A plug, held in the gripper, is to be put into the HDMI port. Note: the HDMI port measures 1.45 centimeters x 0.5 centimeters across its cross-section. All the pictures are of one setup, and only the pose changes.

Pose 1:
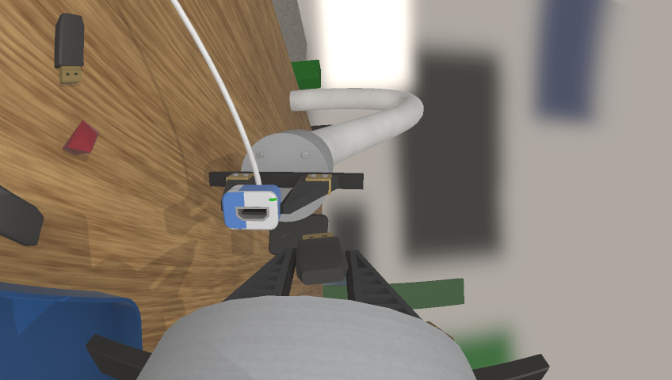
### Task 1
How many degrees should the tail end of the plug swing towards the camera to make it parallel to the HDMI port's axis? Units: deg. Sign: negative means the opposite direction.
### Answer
-4
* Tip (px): (317, 237)
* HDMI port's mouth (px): (252, 213)
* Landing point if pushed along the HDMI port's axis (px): (318, 234)

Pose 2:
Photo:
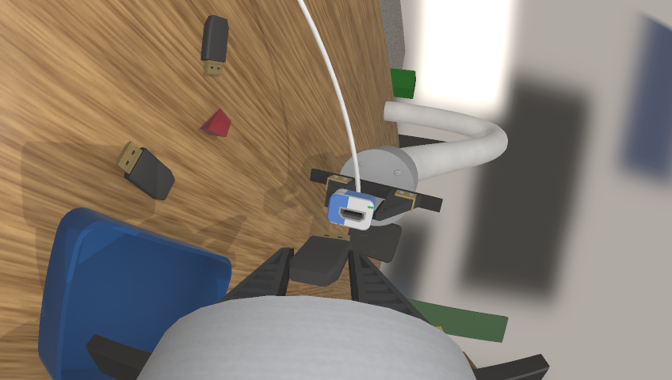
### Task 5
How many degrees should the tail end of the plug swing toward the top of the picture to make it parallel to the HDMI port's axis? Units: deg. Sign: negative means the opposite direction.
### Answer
0
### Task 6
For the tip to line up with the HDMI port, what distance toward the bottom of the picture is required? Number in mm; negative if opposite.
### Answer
2
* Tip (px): (335, 237)
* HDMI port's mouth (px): (351, 214)
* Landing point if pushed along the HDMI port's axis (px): (352, 211)

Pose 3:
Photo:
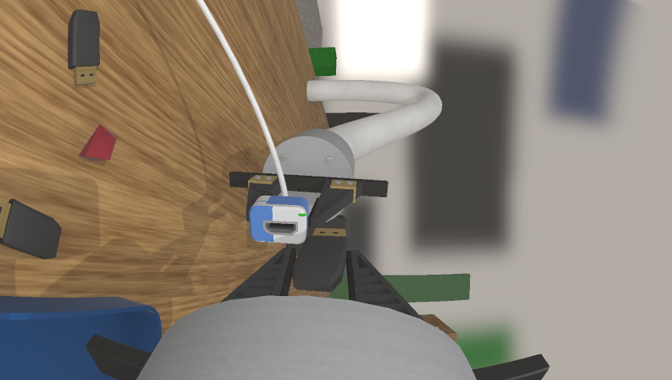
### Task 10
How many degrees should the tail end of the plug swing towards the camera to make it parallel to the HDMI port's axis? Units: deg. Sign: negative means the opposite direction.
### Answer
6
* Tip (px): (330, 232)
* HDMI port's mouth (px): (280, 228)
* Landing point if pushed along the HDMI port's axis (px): (330, 231)

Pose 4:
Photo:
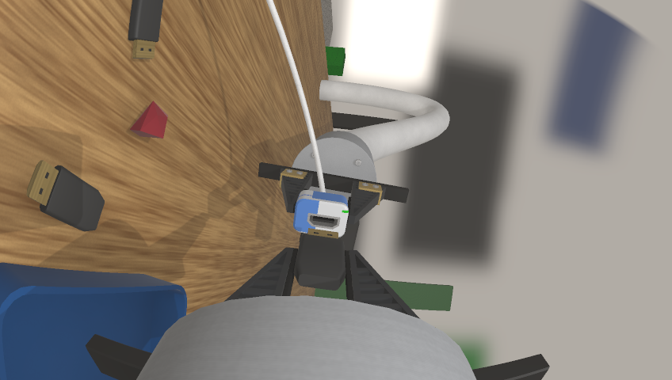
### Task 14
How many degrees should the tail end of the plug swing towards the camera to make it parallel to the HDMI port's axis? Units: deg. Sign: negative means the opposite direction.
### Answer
0
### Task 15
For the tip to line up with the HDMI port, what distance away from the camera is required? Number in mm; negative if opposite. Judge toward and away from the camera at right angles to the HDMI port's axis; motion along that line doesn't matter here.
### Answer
0
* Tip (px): (322, 234)
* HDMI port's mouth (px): (323, 221)
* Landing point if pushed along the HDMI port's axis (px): (323, 221)

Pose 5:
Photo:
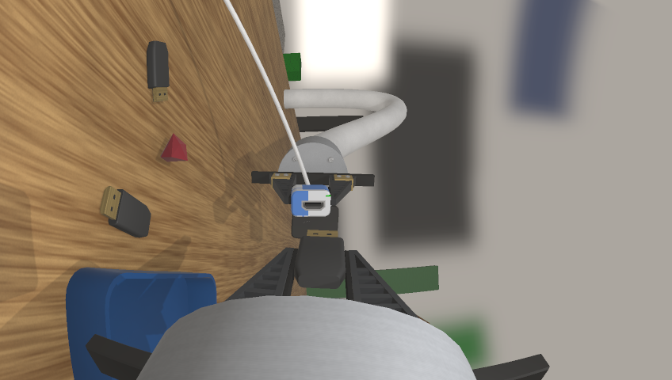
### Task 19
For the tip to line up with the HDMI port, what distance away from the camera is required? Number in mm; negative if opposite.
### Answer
10
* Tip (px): (322, 234)
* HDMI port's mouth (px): (313, 205)
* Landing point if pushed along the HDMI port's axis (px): (312, 192)

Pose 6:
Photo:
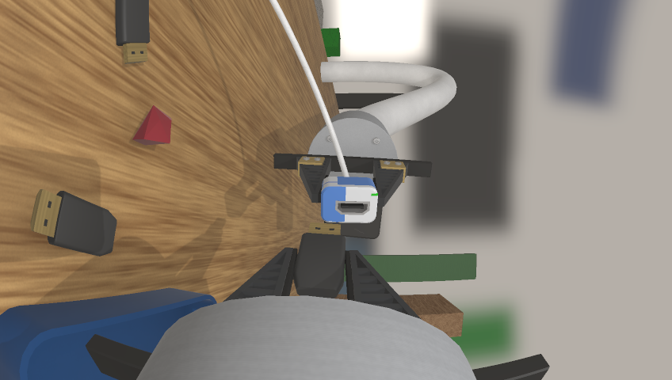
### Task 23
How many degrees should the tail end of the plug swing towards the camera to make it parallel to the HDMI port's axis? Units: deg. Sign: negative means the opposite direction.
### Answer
10
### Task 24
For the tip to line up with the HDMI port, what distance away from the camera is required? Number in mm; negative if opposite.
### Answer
-4
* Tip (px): (325, 226)
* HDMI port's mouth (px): (352, 208)
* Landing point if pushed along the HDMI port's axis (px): (326, 217)

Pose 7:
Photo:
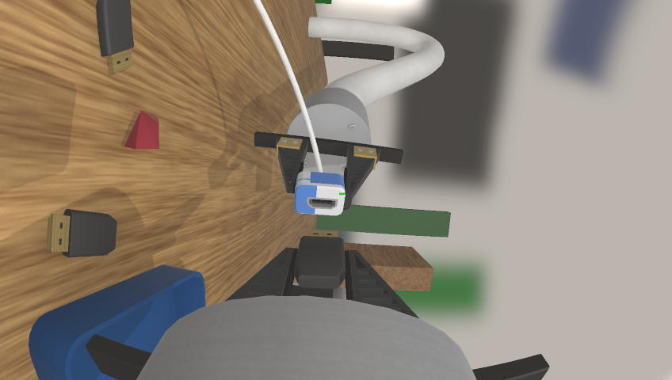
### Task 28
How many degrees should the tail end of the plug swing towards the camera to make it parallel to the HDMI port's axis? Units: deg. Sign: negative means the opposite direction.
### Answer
-15
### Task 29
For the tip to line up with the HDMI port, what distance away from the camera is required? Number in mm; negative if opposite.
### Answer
2
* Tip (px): (322, 234)
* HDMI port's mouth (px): (322, 203)
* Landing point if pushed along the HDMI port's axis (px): (322, 200)

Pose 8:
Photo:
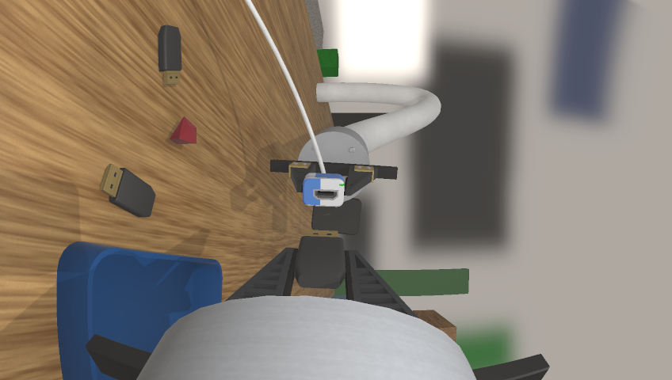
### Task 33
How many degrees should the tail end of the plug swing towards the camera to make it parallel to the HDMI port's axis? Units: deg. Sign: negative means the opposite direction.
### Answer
0
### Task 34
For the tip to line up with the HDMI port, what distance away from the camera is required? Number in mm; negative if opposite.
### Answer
0
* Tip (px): (322, 234)
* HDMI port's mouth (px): (325, 194)
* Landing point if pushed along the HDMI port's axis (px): (325, 194)
